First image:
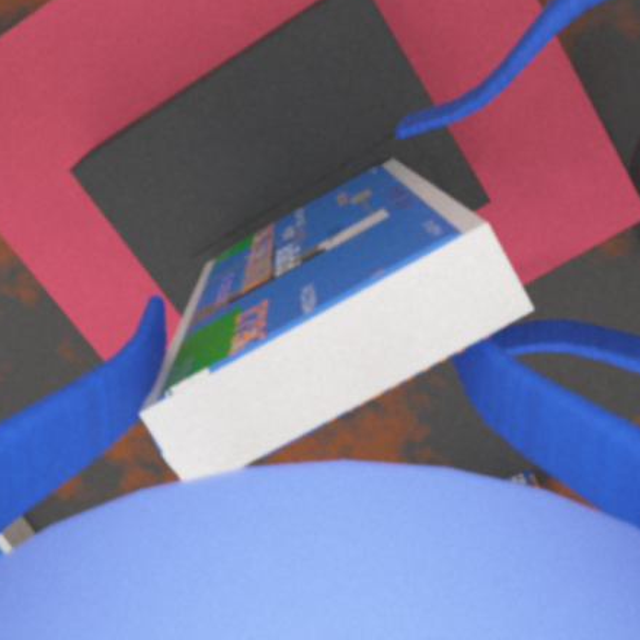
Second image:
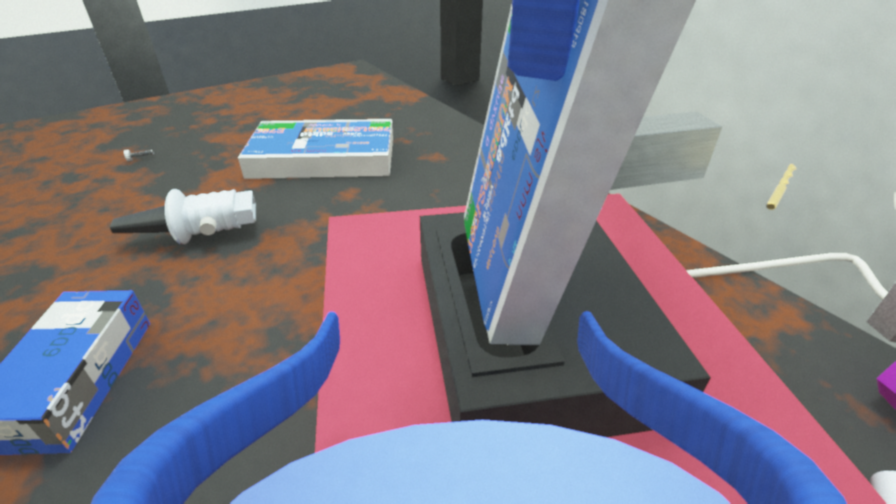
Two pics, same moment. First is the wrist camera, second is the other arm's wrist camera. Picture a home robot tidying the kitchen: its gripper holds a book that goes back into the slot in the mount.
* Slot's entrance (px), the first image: (320, 233)
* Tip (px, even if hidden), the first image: (311, 235)
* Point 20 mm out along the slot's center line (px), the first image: (322, 256)
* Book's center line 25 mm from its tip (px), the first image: (313, 252)
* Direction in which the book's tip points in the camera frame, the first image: [-0.01, -0.16, 0.99]
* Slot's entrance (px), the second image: (490, 285)
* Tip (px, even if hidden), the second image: (496, 271)
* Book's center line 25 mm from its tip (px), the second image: (511, 223)
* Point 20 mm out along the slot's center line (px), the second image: (493, 245)
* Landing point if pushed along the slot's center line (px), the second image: (496, 281)
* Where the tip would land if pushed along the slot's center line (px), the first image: (310, 230)

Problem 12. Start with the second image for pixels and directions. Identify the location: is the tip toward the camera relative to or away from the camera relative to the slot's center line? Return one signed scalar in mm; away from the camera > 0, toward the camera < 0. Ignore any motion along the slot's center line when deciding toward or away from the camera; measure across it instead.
3

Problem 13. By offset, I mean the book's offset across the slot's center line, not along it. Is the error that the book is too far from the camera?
Yes

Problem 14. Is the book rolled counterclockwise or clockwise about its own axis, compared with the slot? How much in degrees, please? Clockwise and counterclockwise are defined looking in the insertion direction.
3 degrees clockwise

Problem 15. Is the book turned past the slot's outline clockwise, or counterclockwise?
clockwise

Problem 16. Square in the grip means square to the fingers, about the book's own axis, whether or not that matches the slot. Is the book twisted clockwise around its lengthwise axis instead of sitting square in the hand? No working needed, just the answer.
No

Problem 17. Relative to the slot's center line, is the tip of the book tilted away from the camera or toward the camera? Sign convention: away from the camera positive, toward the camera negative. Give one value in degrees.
3

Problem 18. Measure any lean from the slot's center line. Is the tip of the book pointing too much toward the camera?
No

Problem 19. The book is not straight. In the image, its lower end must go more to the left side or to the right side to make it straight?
right

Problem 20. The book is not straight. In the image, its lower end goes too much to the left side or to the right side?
left

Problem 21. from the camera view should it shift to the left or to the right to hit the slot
to the left

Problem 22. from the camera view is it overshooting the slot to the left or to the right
to the right
